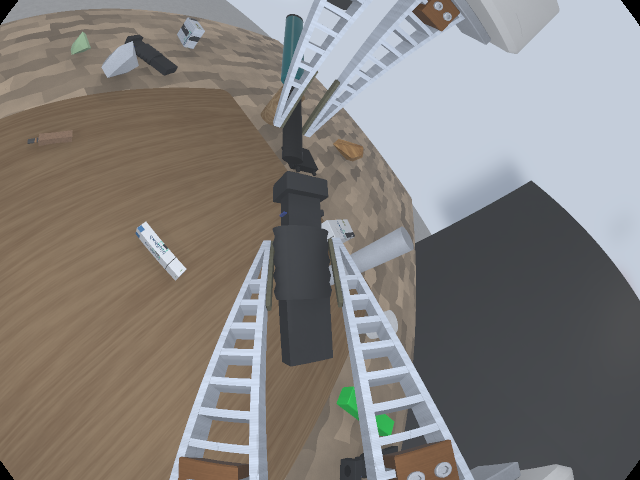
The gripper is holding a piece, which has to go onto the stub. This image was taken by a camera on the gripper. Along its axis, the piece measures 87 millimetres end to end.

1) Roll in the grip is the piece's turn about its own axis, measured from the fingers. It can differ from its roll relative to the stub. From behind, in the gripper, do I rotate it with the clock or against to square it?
against
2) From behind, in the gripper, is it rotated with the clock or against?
with
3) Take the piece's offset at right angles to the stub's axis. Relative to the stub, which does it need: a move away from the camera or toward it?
toward
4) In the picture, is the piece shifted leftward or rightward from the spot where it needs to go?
It's shifted rightward.
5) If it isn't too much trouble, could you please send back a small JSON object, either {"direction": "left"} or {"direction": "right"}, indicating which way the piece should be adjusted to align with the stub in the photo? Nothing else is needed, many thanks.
{"direction": "left"}
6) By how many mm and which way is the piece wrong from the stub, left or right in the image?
3.5 mm right
